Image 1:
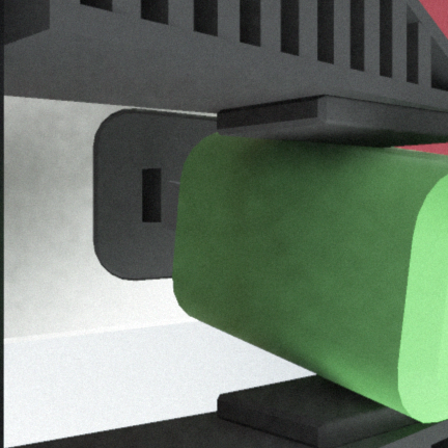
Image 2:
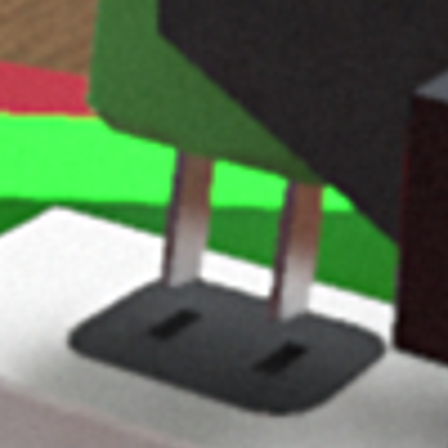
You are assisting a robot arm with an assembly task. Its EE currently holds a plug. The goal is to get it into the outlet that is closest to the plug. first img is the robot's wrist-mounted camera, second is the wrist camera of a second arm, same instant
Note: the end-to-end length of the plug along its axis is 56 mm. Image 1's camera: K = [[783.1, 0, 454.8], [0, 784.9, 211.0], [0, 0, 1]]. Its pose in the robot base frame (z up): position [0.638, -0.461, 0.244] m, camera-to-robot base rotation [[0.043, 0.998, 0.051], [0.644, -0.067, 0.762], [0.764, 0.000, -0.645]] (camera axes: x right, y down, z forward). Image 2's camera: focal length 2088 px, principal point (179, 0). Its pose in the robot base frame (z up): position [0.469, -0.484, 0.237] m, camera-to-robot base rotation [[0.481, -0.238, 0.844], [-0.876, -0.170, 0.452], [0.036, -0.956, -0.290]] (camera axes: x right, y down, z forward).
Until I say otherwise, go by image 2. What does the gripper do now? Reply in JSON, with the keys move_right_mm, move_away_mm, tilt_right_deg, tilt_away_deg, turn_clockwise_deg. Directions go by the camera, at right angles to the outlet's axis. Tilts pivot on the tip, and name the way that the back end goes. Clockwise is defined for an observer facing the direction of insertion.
{"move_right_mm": -0.4, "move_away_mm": -1.3, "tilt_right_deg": -5, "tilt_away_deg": -8, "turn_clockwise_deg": 0}
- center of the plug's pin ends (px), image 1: (210, 204)
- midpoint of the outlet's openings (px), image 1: (193, 195)
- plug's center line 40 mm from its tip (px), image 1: (415, 260)
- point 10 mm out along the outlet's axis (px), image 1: (234, 194)
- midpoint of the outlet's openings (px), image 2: (226, 341)
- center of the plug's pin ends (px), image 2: (232, 300)
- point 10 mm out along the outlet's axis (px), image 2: (231, 249)
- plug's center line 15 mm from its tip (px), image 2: (251, 156)
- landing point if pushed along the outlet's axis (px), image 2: (230, 335)
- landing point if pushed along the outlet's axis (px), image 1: (195, 204)
